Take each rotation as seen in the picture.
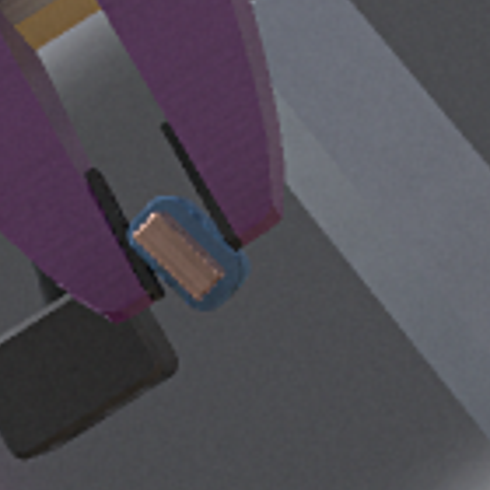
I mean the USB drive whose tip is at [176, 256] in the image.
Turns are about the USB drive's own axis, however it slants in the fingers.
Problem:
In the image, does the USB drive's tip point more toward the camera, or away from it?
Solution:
Toward
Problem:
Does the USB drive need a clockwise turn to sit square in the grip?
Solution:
Yes
